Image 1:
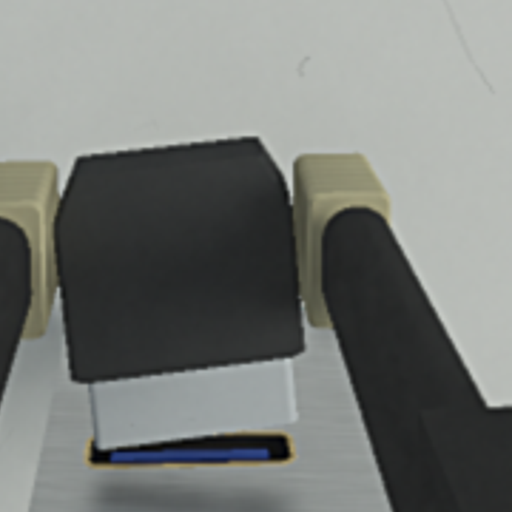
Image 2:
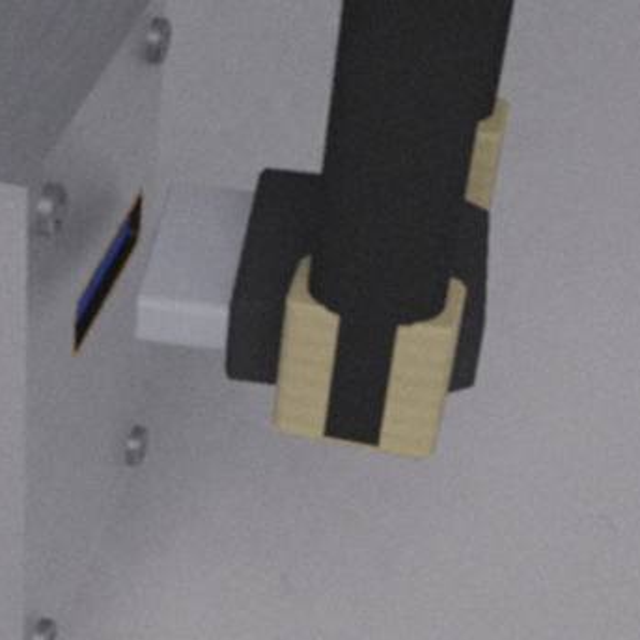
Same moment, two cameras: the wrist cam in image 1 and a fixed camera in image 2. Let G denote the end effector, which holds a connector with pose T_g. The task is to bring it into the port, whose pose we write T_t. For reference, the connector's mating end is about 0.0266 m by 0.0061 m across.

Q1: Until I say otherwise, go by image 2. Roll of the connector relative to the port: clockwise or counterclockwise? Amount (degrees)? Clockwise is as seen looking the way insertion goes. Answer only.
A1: 0.0°

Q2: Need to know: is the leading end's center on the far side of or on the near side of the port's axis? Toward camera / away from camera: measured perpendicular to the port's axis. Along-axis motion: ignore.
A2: Near side

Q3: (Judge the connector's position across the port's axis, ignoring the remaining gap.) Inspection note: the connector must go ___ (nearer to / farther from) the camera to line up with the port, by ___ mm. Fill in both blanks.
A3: Farther from, 2.2 mm

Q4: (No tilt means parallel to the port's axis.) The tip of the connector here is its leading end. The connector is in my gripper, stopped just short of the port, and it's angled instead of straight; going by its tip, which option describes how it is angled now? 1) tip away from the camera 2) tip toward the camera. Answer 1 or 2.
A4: 2

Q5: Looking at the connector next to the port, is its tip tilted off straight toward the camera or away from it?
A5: Its tip is tilted off toward the camera.

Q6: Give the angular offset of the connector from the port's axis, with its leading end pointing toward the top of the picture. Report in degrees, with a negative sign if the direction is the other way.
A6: -3.7

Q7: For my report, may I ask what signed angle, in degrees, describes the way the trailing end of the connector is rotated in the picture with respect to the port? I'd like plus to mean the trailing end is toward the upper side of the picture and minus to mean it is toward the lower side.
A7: +3.7°
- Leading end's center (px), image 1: (196, 424)
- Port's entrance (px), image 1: (190, 449)
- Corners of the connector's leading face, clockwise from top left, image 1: (97, 425), (293, 399), (298, 424), (94, 451)
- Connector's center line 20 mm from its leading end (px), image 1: (181, 281)
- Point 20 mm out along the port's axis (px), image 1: (193, 309)
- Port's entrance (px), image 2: (109, 270)
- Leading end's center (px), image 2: (153, 258)
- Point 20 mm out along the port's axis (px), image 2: (277, 301)
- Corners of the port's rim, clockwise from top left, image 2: (142, 189), (140, 237), (73, 357), (75, 307)
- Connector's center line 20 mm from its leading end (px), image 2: (328, 278)
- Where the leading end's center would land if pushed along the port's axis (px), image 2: (108, 250)
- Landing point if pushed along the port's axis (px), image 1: (195, 462)

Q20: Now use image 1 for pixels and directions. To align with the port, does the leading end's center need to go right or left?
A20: Left
